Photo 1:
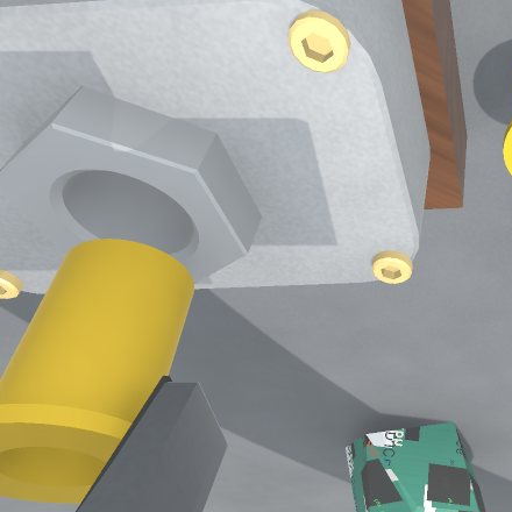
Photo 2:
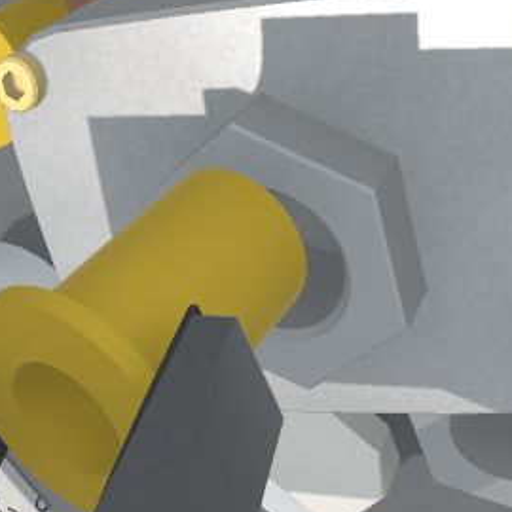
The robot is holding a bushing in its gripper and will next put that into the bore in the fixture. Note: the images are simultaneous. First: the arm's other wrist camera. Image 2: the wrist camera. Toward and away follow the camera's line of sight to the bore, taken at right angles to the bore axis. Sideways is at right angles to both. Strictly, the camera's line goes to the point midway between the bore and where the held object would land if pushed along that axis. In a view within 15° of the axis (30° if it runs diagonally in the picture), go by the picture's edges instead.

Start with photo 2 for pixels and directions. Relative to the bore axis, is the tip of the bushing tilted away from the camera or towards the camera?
Towards
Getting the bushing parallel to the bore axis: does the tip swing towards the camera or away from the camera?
Away
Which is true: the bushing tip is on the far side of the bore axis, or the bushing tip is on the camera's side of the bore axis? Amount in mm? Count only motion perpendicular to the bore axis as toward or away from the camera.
Camera's side, 4 mm
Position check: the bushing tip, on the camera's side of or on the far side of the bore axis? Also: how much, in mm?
Camera's side, 4 mm
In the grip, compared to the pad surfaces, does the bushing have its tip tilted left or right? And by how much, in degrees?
Right, 6.4 degrees
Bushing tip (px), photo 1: (131, 278)
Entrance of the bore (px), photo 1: (127, 221)
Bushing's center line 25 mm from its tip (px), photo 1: (61, 450)
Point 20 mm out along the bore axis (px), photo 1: (53, 344)
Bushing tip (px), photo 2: (234, 244)
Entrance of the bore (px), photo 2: (268, 267)
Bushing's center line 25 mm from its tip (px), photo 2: (80, 405)
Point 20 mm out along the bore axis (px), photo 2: (183, 385)
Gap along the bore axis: 5 mm
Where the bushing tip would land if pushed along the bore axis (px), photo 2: (257, 217)
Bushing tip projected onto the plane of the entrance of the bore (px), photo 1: (147, 249)
